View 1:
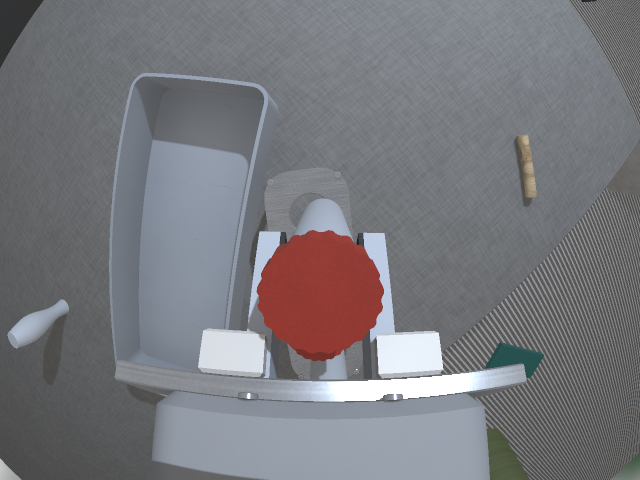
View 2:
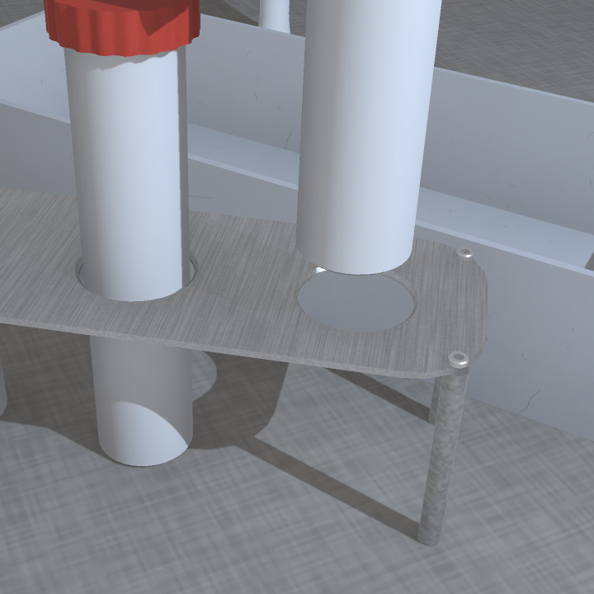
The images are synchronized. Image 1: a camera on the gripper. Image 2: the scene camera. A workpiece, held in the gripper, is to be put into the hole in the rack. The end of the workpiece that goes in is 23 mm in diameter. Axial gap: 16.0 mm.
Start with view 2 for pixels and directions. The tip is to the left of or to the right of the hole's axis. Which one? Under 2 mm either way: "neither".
neither
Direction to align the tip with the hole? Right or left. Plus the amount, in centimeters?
Right, 0.14 cm
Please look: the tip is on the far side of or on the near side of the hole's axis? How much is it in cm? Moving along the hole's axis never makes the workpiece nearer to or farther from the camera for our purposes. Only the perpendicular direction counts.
Near side, 0.73 cm
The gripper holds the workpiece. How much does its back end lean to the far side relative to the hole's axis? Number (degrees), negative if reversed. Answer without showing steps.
0
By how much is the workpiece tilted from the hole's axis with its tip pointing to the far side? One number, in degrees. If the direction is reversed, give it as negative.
0
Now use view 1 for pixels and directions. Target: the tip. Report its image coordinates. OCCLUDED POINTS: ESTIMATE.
(323, 218)
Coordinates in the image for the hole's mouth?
(310, 214)
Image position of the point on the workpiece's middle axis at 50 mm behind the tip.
(322, 239)
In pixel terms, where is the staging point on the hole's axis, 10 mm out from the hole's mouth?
(310, 217)
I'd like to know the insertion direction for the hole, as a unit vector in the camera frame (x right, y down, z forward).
[-0.02, -0.22, 0.97]
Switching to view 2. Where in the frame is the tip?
(353, 247)
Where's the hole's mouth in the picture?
(356, 295)
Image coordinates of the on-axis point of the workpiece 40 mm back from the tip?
(369, 53)
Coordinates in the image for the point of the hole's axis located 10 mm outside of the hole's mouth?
(359, 255)
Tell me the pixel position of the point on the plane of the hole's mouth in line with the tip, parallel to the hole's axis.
(347, 314)
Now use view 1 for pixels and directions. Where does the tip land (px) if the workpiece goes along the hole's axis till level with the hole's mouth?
(323, 214)
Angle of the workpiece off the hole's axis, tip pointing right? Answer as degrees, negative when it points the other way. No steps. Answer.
0
